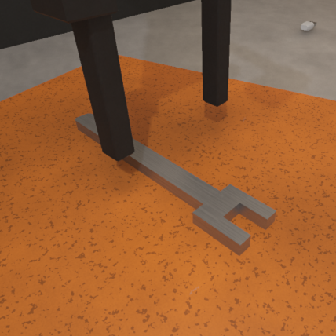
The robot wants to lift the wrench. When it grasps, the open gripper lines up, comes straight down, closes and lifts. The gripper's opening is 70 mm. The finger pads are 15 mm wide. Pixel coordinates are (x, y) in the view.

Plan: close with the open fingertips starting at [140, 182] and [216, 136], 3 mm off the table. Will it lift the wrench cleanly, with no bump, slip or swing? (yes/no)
yes
